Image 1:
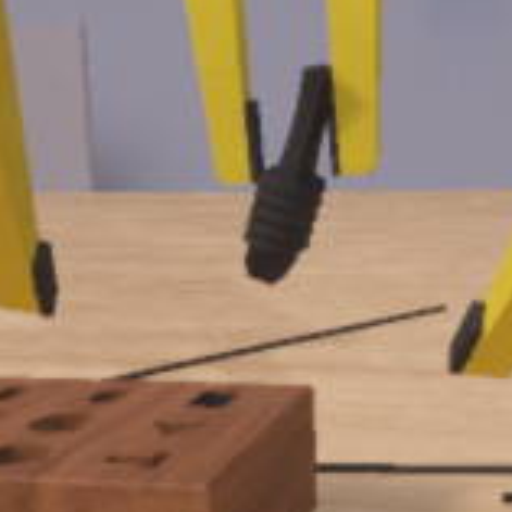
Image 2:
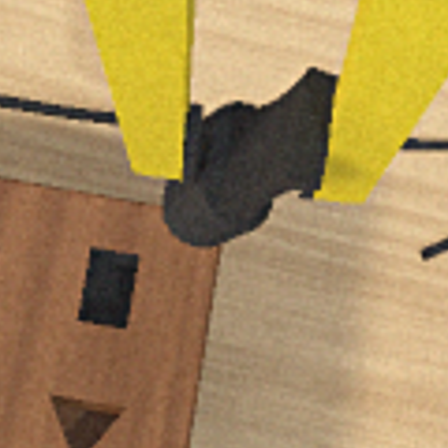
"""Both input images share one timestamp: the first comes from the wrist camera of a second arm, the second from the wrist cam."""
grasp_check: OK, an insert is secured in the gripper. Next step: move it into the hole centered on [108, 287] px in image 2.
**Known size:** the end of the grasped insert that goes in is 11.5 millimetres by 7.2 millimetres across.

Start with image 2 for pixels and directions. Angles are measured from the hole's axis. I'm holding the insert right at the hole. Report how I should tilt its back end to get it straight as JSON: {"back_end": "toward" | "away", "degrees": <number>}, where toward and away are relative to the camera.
{"back_end": "away", "degrees": 4}
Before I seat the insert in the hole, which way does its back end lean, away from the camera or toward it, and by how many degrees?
Toward the camera, by 4 degrees.
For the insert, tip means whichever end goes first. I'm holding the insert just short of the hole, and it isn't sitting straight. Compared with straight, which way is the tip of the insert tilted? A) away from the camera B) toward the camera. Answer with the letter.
A
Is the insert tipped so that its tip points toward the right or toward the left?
Its tip points toward the left.
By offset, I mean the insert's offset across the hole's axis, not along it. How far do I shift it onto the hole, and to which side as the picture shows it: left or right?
8.6 mm to the left
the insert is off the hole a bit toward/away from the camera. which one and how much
away, 9.2 mm
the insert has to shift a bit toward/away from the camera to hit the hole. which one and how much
toward, 9.2 mm
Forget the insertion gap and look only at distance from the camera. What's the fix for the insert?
Move it toward the camera.
